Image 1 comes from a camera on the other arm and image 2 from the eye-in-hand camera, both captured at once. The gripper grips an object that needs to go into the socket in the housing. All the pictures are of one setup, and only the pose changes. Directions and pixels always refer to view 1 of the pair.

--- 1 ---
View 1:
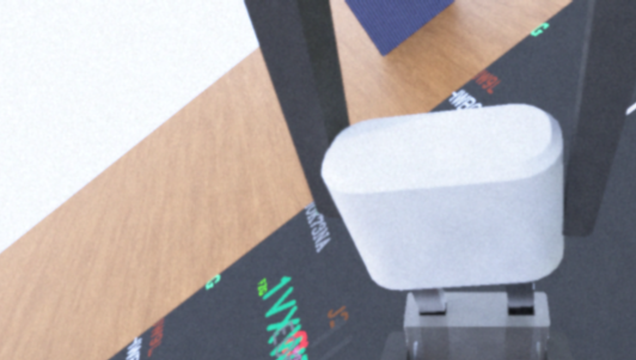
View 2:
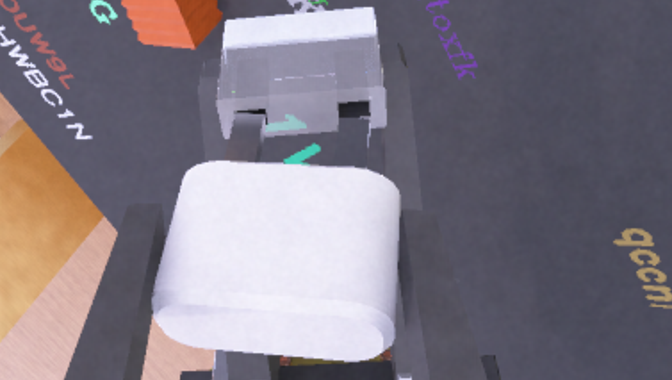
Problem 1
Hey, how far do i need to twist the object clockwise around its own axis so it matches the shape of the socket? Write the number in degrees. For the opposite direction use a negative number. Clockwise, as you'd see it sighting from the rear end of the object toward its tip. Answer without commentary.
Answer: -2.0
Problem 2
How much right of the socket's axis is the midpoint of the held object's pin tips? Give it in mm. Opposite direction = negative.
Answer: 0
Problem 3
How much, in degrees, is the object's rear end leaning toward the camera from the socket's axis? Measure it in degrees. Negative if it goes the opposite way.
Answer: 6.7
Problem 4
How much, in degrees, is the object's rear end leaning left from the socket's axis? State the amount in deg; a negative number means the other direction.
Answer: 7.9
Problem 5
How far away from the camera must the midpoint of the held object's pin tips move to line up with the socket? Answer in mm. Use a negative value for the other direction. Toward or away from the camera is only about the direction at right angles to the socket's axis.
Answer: 0

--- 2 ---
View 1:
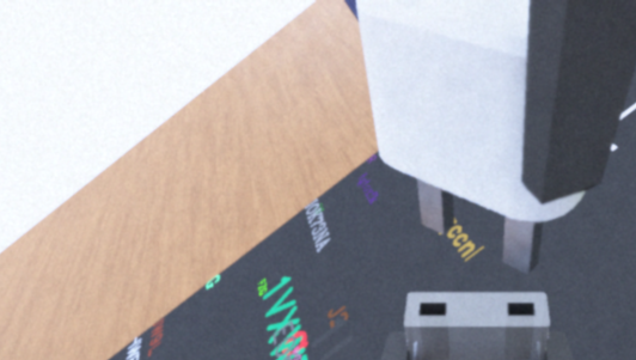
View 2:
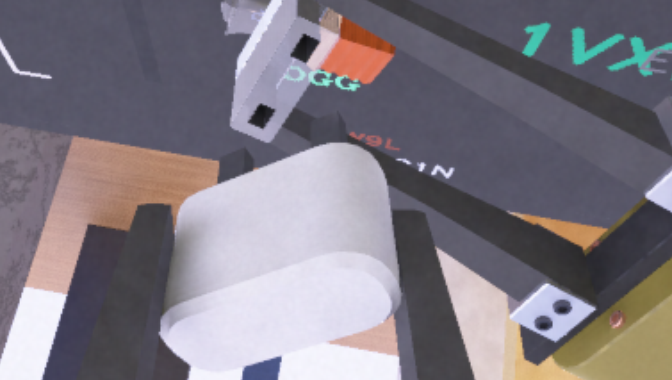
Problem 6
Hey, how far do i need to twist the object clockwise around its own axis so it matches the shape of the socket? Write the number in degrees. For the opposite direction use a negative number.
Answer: -35.0
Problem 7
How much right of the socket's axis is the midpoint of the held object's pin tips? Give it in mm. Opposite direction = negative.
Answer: 0
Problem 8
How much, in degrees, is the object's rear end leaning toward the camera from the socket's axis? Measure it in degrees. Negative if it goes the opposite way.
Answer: 0.0
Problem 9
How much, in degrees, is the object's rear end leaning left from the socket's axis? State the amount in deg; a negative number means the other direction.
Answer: 0.0
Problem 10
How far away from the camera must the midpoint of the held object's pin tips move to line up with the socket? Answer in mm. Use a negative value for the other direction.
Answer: 0

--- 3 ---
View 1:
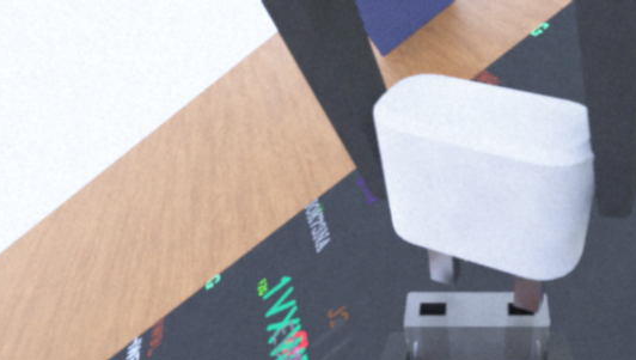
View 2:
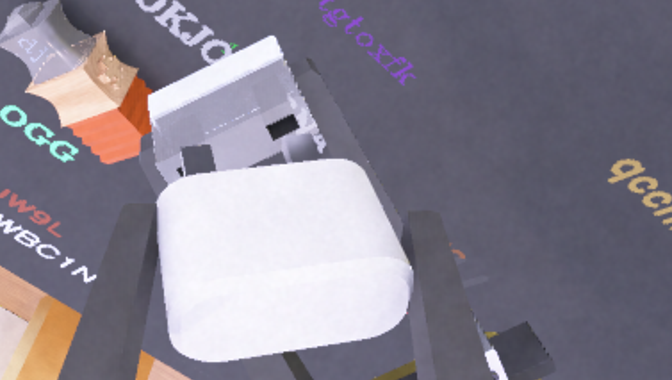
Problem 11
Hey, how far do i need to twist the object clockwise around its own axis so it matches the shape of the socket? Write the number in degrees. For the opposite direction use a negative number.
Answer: -23.5
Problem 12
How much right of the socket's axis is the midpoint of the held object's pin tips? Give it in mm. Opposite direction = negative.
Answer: 2
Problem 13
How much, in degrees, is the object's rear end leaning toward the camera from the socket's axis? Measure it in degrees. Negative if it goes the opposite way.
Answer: 2.2
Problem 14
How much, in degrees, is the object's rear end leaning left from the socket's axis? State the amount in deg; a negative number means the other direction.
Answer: 0.7
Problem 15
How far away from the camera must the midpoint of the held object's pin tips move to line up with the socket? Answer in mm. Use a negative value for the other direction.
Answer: -2

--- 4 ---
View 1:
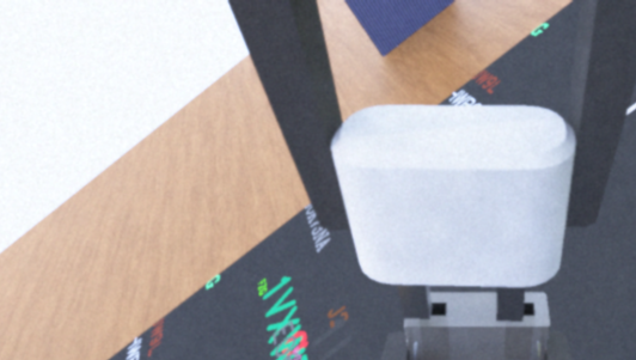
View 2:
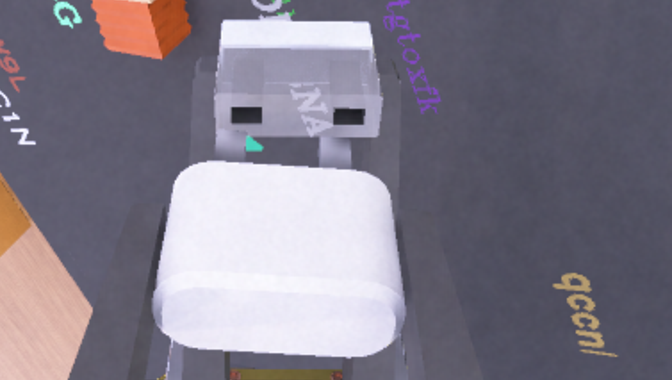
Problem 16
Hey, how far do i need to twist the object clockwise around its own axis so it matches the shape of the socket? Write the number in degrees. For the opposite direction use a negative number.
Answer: -3.0
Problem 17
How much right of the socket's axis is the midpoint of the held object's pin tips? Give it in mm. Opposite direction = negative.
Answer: -3
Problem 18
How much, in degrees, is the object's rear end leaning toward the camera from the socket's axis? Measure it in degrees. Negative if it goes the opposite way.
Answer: -0.4
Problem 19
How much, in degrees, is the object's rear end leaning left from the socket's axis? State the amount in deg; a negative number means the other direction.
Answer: 1.2
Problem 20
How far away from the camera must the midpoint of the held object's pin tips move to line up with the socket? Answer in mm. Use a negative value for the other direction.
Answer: 4

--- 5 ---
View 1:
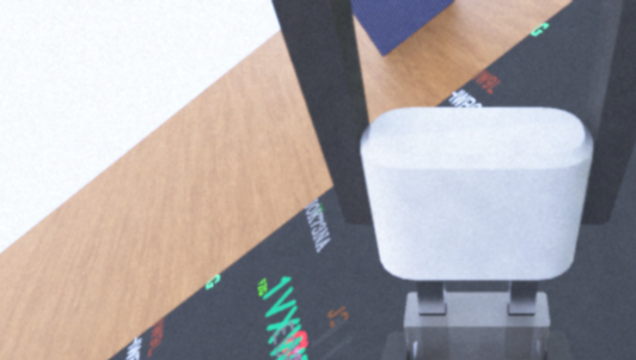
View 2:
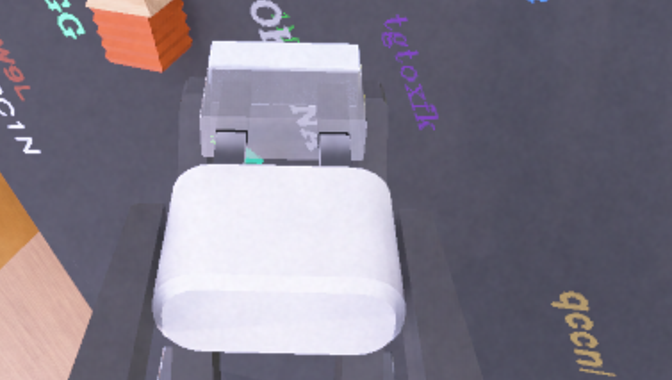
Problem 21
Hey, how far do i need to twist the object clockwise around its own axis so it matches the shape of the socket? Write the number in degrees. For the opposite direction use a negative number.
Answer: 0.0
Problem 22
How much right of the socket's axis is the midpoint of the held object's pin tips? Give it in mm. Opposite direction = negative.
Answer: 0
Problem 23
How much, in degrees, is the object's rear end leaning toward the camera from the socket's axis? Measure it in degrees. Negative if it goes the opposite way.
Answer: 0.0
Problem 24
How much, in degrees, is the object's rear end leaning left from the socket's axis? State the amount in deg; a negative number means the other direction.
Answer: 0.0
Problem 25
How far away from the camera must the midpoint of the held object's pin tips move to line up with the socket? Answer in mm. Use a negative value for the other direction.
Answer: 0

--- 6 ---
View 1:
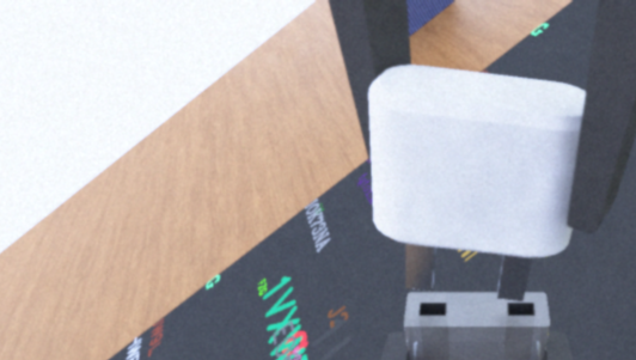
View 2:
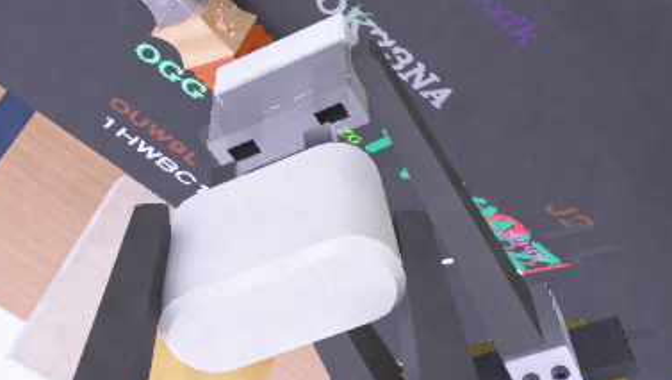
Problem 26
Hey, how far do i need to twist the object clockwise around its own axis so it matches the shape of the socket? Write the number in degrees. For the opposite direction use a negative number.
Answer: -3.6
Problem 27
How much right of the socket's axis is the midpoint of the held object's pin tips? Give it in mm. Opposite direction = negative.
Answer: -3
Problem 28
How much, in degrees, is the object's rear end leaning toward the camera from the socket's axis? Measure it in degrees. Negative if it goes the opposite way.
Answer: -4.8
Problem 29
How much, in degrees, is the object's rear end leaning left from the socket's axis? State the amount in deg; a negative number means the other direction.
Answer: -5.7
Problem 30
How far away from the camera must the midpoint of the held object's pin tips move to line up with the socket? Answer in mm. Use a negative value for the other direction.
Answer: -1
